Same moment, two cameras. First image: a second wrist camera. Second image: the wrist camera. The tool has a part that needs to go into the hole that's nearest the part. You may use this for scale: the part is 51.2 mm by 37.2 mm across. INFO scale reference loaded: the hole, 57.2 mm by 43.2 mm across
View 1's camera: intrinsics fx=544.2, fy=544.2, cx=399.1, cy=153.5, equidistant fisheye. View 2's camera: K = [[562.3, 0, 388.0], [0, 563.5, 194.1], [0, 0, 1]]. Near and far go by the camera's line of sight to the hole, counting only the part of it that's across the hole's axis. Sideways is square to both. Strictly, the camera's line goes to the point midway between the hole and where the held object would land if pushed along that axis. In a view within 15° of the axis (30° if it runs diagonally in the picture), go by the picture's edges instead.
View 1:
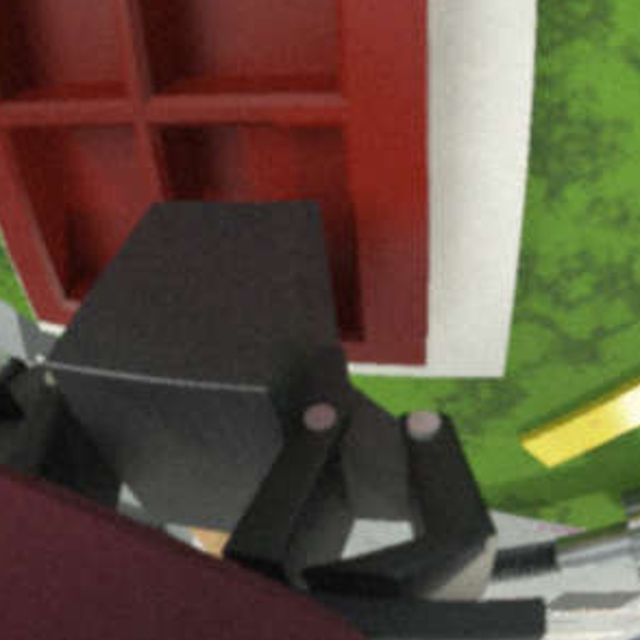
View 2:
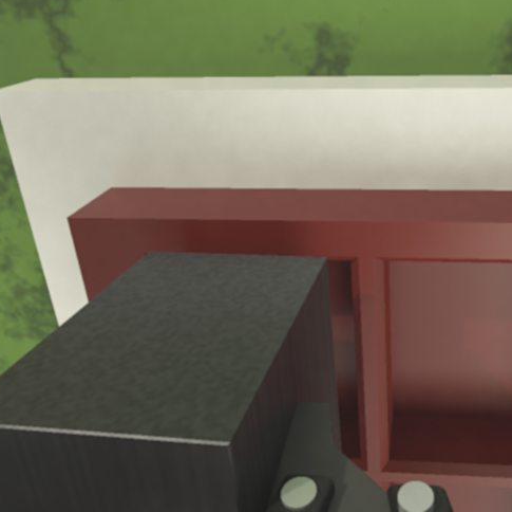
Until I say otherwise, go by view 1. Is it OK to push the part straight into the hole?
No. Tilt the part's tail end 4 degrees to the left, pivoting on its leading end. Shift the part 0.42 cm to the left and 0.82 cm nearer to the camera. Then slide it straight in.
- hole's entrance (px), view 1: [259, 242]
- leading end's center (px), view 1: [253, 294]
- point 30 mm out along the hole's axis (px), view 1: [216, 326]
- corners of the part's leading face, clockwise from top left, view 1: [153, 201], [319, 199], [343, 369], [207, 363]
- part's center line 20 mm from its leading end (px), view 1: [232, 356]
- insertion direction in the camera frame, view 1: [0.07, -0.41, 0.91]
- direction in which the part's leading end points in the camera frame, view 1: [0.02, -0.44, 0.90]
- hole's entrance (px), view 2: [264, 370]
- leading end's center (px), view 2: [251, 361]
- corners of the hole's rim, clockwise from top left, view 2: [154, 261], [349, 264], [359, 465], [193, 457]
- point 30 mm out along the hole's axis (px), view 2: [219, 476]
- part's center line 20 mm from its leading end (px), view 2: [212, 428]
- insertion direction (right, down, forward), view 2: [0.07, -0.37, 0.93]
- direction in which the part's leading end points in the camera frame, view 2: [0.13, -0.34, 0.93]
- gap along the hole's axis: 0.84 cm
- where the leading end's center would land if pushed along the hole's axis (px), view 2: [262, 337]
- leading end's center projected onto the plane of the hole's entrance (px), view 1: [263, 273]

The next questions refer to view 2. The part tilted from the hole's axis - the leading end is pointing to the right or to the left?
right
